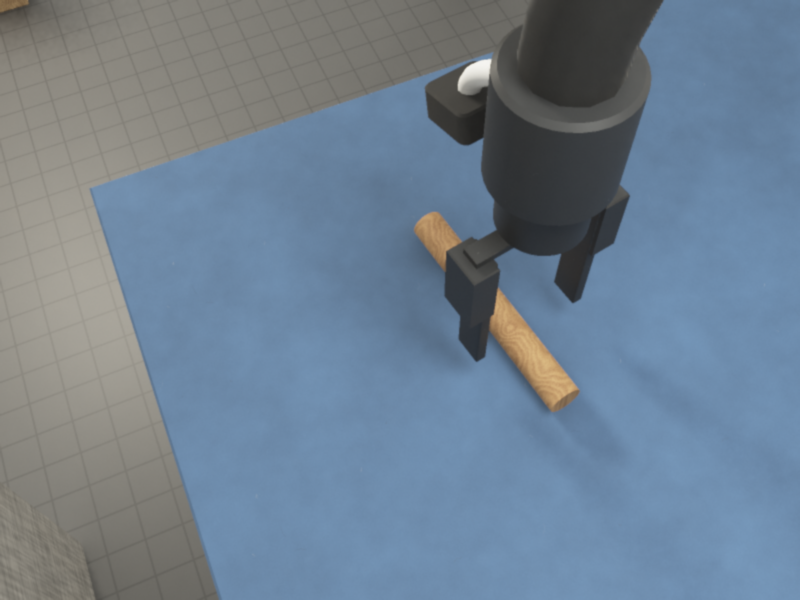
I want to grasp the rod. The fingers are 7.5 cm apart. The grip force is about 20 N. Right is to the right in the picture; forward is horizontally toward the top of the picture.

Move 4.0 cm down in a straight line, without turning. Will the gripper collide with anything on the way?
Yes.
